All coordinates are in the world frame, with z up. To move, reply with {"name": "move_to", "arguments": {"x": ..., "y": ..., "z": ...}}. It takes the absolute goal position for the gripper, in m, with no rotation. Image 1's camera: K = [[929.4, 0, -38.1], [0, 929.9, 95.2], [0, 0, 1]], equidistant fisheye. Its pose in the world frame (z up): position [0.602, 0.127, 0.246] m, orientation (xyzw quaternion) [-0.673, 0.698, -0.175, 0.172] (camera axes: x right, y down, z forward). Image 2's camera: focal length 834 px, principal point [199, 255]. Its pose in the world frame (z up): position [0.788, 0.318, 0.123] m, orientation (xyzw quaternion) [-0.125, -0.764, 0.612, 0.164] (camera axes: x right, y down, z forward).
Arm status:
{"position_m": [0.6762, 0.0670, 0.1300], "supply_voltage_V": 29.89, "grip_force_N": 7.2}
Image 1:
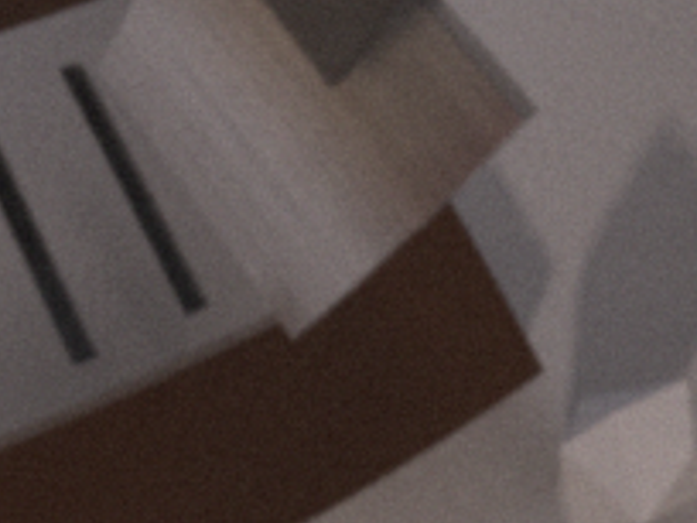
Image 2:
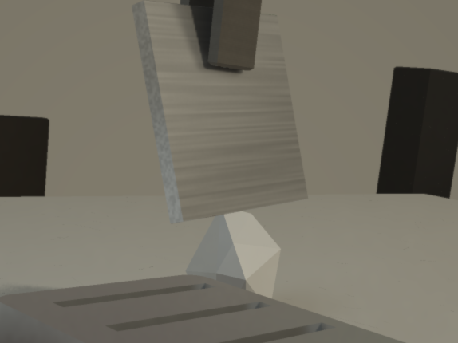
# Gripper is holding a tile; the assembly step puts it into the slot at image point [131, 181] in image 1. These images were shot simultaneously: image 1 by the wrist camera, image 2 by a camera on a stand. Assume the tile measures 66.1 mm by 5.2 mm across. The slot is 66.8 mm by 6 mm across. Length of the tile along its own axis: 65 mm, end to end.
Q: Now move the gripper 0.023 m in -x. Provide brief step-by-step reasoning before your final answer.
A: Now at [0.6762, 0.0670, 0.1300]
Move by [-0.0230, 0.0000, 0.0000]
x: 0.6762 - 0.0230 = 0.6532
y: 0.0670 + 0.0000 = 0.0670
z: 0.1300 + 0.0000 = 0.1300
Final answer: {"name": "move_to", "arguments": {"x": 0.6532, "y": 0.0670, "z": 0.1300}}

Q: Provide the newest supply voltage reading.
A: 29.89 V

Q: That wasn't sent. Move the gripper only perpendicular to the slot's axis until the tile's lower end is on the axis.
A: {"name": "move_to", "arguments": {"x": 0.6930, "y": 0.0734, "z": 0.1300}}
